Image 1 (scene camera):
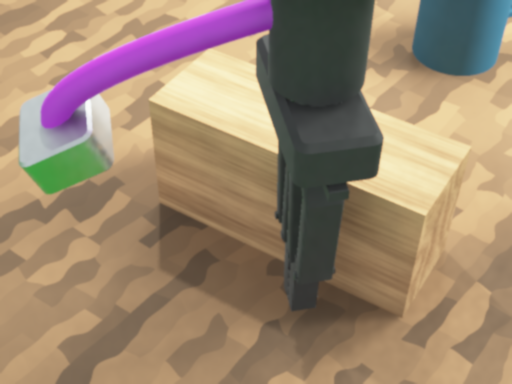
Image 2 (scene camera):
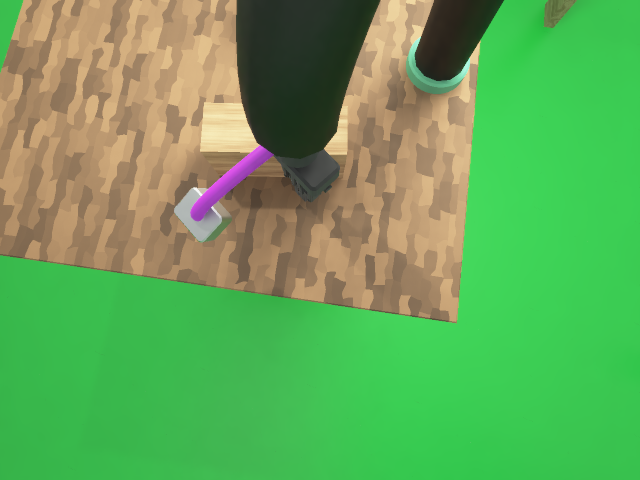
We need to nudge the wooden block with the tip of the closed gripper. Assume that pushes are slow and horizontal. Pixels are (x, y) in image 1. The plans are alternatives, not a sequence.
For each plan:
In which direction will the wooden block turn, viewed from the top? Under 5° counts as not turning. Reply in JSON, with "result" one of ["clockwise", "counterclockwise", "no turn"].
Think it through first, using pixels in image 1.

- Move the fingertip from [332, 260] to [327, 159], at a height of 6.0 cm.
Center of mass: [301, 176]
Looking along the push, its line passes 1.5 cm right of the center of mass.
Pushing on the right turns it counterclockwise.
Answer: {"result": "counterclockwise"}

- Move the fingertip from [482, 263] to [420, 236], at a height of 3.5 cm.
Center of mass: [301, 176]
Looking along the push, its line passes 0.1 cm right of the center of mass.
That leaves almost no lever to turn it.
Answer: {"result": "no turn"}

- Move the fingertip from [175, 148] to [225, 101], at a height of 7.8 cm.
Center of mass: [301, 176]
Looking along the push, its line passes 5.5 cm left of the center of mass.
Pushing on the left turns it clockwise.
Answer: {"result": "clockwise"}
